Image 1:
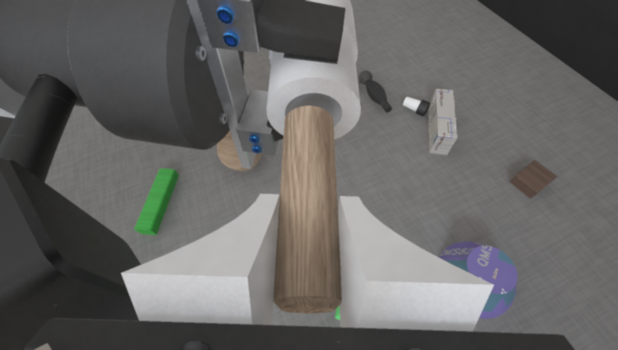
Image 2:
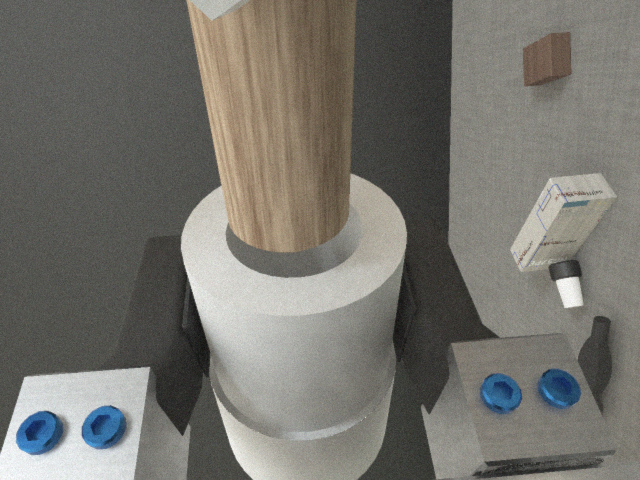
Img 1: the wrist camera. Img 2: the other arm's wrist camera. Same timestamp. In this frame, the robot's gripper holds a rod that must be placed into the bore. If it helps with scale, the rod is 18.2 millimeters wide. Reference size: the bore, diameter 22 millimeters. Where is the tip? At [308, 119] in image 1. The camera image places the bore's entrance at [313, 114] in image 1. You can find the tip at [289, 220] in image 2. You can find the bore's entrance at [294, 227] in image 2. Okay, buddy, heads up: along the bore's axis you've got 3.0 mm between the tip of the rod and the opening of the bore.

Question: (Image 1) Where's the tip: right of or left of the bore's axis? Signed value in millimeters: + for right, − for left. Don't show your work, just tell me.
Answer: -1.7
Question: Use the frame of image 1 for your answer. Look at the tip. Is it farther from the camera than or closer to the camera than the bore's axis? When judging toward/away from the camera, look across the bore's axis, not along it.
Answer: Closer
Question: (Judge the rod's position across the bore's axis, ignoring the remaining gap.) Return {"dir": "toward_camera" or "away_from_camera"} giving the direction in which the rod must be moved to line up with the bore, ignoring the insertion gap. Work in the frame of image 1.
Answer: {"dir": "away_from_camera"}
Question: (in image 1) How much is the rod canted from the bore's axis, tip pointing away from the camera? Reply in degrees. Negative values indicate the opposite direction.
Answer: 0
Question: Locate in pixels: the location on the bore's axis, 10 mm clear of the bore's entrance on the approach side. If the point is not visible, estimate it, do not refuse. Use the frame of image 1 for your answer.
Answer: [313, 135]
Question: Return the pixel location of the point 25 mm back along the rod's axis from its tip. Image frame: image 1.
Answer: [308, 176]
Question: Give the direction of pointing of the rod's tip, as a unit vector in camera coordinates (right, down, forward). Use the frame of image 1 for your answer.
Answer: [0.01, -0.86, 0.52]
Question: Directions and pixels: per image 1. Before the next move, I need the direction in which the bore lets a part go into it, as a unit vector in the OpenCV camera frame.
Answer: [0.01, -0.86, 0.52]
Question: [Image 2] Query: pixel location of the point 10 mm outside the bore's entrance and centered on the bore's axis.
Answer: [291, 176]
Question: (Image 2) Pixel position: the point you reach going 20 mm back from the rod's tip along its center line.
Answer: [280, 98]
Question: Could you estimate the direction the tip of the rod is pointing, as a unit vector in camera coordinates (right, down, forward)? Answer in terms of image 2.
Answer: [0.01, 0.74, 0.68]
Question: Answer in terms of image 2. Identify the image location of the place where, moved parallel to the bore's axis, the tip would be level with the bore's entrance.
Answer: [290, 235]
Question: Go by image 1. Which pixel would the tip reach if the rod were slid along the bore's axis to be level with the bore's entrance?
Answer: [309, 113]
